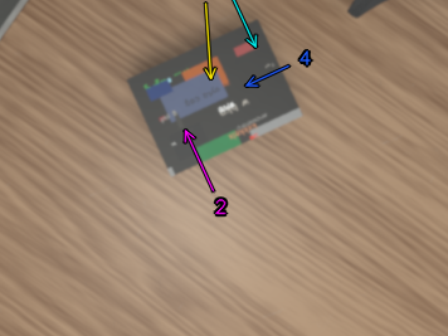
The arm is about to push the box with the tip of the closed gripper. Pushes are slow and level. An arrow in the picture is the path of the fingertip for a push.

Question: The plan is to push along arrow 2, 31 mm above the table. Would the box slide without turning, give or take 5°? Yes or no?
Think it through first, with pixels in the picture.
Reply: The push goes from (213, 190) to (185, 130).
In the picture, it goes mostly up.
The center of mass is at (212, 99).
The push's line passes left of the center of mass.
Pushing up, left of the center of mass, turns it clockwise.
Answer: No
